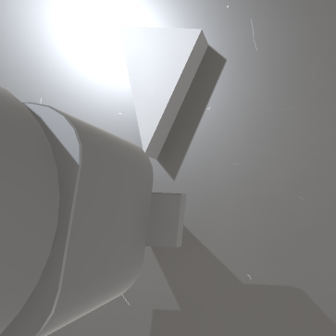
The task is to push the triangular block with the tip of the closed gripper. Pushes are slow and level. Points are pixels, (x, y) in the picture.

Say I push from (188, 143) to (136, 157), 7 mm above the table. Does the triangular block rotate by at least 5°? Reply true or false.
true
